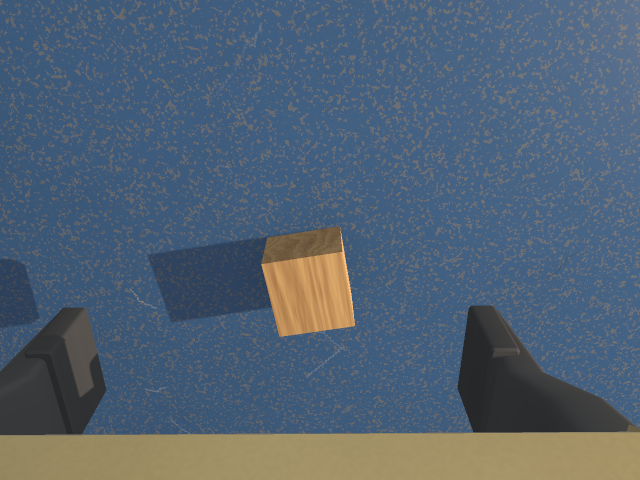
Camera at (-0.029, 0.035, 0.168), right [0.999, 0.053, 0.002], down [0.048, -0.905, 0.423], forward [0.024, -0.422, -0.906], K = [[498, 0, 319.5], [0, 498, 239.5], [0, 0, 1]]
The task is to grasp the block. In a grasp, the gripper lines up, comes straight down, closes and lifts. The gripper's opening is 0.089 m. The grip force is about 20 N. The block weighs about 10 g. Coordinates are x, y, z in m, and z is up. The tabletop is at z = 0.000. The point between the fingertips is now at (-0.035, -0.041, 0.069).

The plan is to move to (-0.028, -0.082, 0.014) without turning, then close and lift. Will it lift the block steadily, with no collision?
No.

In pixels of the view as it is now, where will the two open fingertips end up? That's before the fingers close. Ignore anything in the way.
(187, 347) and (423, 345)

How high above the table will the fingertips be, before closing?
0.014 m

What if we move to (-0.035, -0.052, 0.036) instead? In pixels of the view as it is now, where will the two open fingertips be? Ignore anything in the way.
(144, 312) and (429, 310)

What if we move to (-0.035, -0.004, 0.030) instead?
(135, 157) and (449, 155)

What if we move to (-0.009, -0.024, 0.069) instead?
(200, 294) and (586, 292)

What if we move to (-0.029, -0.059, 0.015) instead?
(182, 297) and (430, 296)

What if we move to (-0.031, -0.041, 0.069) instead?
(112, 351) and (476, 349)

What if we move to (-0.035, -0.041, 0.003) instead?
(170, 238) and (415, 236)

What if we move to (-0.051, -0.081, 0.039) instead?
(100, 388) and (369, 386)
